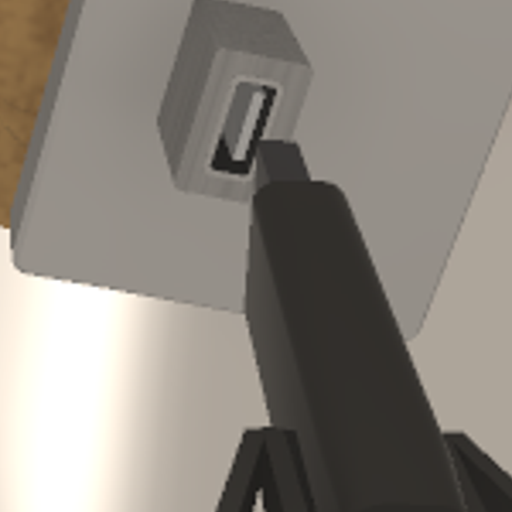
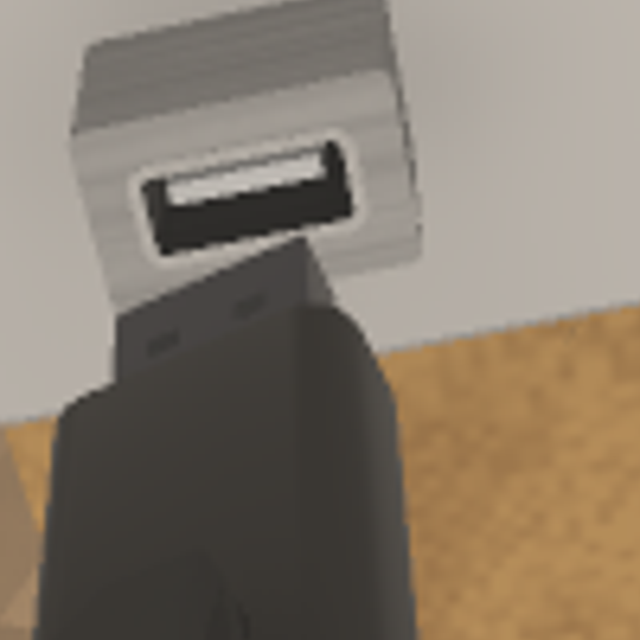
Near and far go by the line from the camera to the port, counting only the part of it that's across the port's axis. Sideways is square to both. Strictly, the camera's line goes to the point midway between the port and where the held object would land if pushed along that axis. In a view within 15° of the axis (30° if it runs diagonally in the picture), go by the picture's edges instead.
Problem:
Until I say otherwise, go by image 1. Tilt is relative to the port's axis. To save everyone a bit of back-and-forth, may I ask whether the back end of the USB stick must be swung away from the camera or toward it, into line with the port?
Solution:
Away
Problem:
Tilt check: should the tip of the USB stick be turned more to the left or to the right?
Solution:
left
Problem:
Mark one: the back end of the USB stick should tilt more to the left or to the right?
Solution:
right
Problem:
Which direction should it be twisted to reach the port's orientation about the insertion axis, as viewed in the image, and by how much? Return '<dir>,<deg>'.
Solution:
clockwise,13
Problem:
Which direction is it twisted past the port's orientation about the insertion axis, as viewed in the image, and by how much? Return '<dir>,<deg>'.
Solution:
counterclockwise,13
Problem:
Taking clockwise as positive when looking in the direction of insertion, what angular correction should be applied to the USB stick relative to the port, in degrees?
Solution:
13°
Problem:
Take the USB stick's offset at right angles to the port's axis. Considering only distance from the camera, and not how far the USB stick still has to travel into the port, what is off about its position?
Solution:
It is too close to the camera
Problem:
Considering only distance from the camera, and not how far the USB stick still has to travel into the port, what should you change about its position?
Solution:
Move it farther from the camera
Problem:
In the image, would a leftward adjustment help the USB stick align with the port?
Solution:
Yes
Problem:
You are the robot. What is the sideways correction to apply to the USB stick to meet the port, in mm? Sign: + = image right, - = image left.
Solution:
-0.7 mm
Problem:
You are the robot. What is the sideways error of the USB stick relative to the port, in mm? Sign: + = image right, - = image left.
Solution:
+0.7 mm
